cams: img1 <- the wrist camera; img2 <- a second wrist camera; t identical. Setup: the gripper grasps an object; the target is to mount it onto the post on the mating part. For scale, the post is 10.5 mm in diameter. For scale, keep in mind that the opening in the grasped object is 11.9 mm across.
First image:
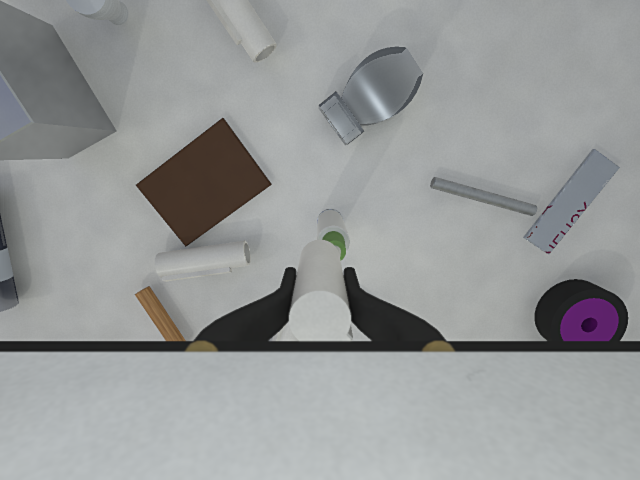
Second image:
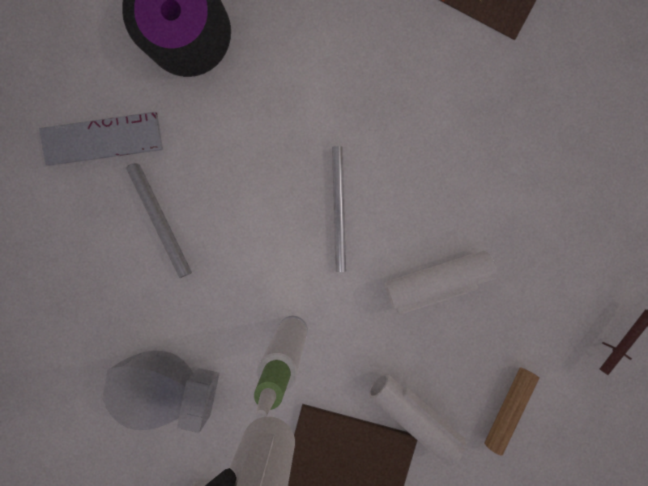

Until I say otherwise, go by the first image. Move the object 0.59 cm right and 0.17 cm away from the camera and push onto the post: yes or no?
Yes. It's already straight, so go ahead.

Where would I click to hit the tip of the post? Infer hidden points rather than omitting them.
[335, 259]

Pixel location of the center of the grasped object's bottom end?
[319, 258]

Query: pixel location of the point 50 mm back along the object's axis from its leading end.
[319, 317]

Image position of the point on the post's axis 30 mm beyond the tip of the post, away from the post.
[339, 287]

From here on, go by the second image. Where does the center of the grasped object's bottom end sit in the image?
[268, 441]

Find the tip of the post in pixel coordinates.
[261, 415]

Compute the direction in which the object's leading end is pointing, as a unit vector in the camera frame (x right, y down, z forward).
[0.02, -0.06, 1.00]

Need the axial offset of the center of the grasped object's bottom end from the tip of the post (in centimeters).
0.36 cm

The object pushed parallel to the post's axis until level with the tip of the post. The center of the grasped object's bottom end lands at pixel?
[271, 433]

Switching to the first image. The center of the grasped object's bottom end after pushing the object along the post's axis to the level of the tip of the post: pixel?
[319, 255]

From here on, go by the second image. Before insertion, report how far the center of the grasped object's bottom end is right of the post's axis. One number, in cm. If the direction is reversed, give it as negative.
0.45

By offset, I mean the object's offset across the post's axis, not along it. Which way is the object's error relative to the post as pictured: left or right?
Right
